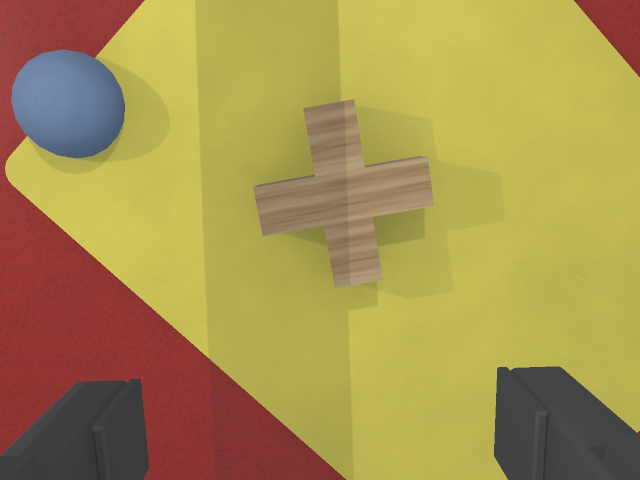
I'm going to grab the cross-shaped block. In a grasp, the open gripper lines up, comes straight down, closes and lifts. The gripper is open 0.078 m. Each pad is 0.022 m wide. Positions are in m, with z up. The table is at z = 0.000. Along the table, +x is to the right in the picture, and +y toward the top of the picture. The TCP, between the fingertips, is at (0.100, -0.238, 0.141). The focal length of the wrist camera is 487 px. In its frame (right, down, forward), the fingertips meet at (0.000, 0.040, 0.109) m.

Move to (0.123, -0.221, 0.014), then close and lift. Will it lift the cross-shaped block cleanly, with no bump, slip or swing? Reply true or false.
false

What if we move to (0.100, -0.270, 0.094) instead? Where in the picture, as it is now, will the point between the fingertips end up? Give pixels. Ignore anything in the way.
(318, 431)

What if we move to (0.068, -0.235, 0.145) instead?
(171, 414)

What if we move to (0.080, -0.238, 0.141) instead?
(232, 418)
